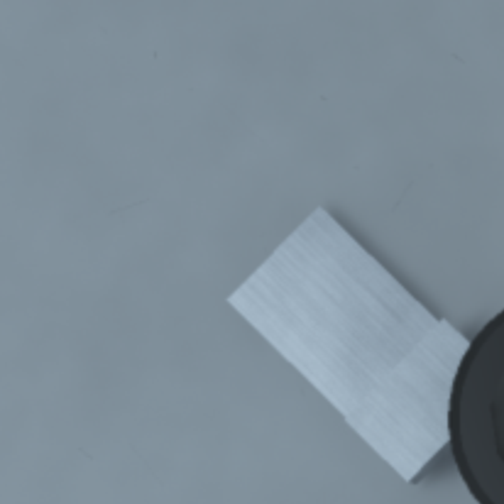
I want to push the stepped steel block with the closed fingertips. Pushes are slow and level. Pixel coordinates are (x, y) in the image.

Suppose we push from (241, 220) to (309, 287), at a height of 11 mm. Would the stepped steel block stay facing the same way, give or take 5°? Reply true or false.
true
